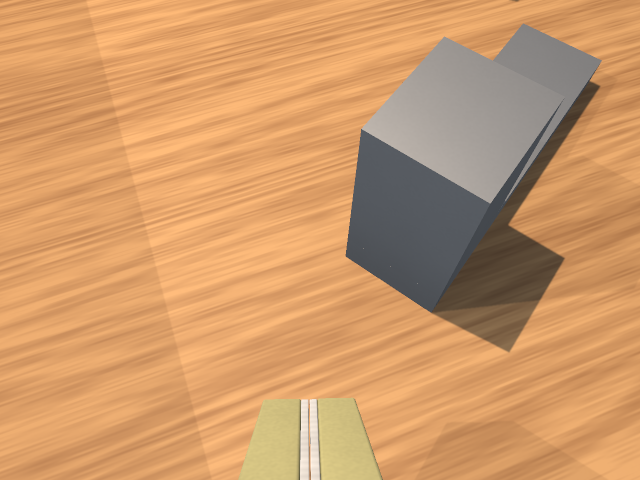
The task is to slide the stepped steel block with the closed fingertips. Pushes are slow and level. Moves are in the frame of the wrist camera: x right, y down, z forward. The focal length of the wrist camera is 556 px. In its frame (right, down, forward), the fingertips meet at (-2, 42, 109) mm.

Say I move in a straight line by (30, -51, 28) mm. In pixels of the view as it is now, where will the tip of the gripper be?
(435, 200)

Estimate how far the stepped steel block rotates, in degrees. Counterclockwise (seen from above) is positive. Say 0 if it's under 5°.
0
